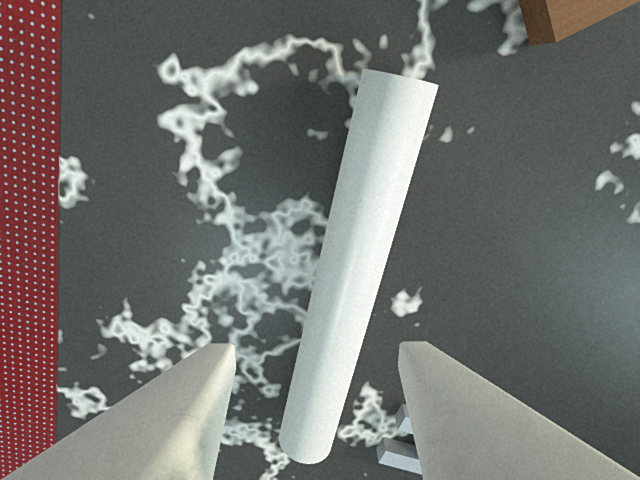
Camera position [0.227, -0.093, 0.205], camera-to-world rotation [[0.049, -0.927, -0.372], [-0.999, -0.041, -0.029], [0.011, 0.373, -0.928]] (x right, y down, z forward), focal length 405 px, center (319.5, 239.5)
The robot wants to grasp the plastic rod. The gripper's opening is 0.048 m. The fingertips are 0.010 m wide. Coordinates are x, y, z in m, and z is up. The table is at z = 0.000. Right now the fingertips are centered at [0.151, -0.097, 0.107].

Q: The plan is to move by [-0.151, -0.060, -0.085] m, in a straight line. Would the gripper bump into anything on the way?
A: No.

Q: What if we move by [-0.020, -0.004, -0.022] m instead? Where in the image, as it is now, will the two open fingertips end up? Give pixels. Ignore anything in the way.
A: [258, 362] and [390, 361]

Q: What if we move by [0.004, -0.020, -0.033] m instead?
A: [306, 291] and [438, 290]

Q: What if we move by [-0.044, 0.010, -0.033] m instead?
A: [227, 392] and [344, 390]

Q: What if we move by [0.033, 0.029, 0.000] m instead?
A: [118, 249] and [302, 248]

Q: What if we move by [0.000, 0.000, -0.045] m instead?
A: [255, 283] and [376, 282]

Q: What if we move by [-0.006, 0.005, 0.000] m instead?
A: [219, 371] and [380, 369]

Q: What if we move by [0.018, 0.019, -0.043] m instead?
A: [203, 241] and [331, 240]

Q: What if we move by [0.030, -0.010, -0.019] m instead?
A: [277, 237] and [432, 236]
